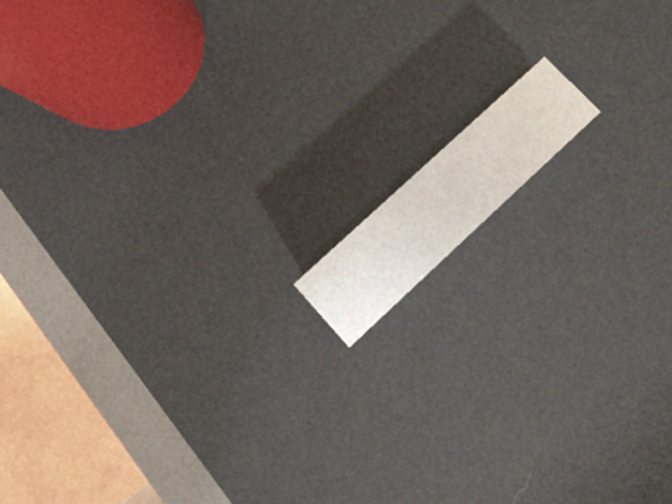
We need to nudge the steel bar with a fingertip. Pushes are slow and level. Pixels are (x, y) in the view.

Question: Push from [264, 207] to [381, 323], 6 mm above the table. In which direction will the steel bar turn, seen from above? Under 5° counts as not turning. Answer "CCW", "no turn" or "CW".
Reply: CCW
